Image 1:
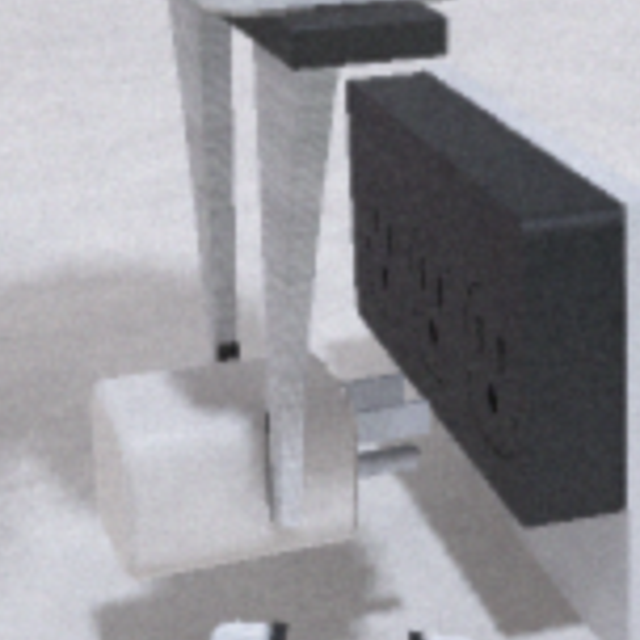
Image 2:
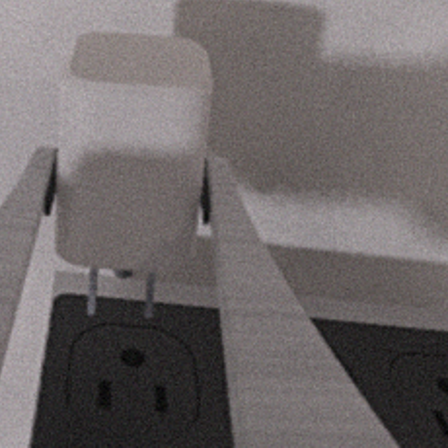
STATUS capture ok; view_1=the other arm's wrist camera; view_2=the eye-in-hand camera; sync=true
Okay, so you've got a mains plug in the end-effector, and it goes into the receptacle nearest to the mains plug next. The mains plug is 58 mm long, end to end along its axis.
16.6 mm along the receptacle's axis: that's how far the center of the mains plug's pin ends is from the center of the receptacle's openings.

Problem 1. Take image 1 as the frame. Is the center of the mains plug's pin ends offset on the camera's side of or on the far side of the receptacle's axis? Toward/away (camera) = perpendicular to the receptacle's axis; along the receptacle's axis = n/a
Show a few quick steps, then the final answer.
Image 1: leading end at [416, 426], receptacle at [490, 370]
Image 2: leading end at [121, 290], receptacle at [133, 376]
Let g be the gap along the axis, d the offset away from image 1's camera, and s the offset downward in image 1
s ≈ 8.4 mm
In image 1 it looks 15.3 mm out along the axis: 0.96 g + 0.29 d = 15.3
In image 2 it looks -6.2 mm across the axis (right is positive): 0.84 d - 0.54 s = -6.2
Solving: g = 16.5 mm, d = -2.0 mm
Final answer: camera's side

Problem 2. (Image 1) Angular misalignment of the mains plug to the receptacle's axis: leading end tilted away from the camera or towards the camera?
away

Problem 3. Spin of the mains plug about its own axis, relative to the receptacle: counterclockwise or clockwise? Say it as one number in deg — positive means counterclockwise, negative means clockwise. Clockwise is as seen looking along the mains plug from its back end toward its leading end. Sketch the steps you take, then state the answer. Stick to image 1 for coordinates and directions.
Across its leading end, its midline runs from [416, 386] to [416, 466]
Matched to the receptacle, that would run from [415, 386] to [417, 467]
So it's rolled about 2° clockwise
Final answer: -2
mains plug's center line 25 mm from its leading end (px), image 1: [288, 449]
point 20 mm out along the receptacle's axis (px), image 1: [390, 385]
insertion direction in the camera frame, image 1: [0.95, -0.11, 0.28]
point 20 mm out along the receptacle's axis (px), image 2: [147, 301]
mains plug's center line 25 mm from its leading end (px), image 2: [128, 195]
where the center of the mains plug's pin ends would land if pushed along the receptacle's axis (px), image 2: [111, 351]
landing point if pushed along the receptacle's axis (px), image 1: [500, 413]
